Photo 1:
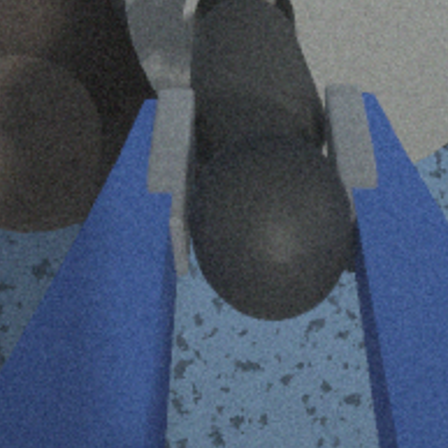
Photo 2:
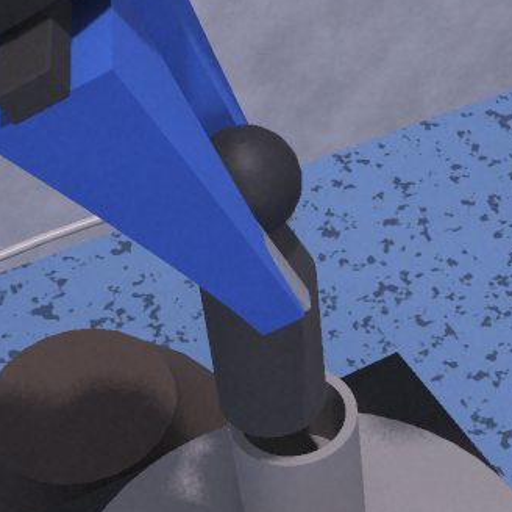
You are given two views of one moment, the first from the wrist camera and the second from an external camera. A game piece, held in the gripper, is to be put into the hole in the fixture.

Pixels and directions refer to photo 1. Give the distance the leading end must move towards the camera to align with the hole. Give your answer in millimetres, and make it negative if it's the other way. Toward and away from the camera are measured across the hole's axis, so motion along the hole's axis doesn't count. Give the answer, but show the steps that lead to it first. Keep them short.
Photo 1: leading end at (244, 49), hole at (244, 22)
Photo 2: leading end at (272, 395), hole at (292, 414)
Let g be the gap along the axis, d the offset away from photo 1's camera, and s the offset to the right in photo 1
s ≈ -0.2 mm
In photo 1 it looks 6.0 mm out along the axis: 0.31 g + 0.95 d = 6.0
In photo 2 it looks 4.8 mm out along the axis: 0.65 g - 0.01 d - 0.76 s = 4.8
Solving: g = 7.2 mm, d = 4.0 mm
So: +4.0
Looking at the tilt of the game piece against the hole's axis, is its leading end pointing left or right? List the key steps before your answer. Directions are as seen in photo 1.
Leading end at (244, 49)
50 mm back along its center line: (261, 158)
If it were straight, that would be at (250, 162)
The difference has a component of 11.2 px right
At about 6.18 px/mm, that's 11.2 / 6.18 = 1.8 mm
Its back end leans asin(1.8 / 50) = 2° that way, so its leading end points left
So: left
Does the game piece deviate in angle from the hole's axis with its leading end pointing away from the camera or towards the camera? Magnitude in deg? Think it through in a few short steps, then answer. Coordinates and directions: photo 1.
Leading end at (244, 49)
50 mm back along its center line: (261, 158)
If it were straight, that would be at (250, 162)
The difference has a component of 2.9 px towards the camera
At about 6.14 px/mm, that's 2.9 / 6.14 = 0.5 mm
Its back end leans asin(0.5 / 50) = 1° that way, so its leading end points away from the camera
So: 1 degree away
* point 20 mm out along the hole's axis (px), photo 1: (245, 52)
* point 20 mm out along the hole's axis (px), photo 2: (284, 356)
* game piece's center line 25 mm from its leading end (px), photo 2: (263, 322)
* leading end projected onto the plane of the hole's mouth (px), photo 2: (275, 415)
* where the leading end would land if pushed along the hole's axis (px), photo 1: (244, 38)
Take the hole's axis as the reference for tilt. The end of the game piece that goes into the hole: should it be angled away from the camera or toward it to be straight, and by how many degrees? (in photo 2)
Toward the camera, 2°
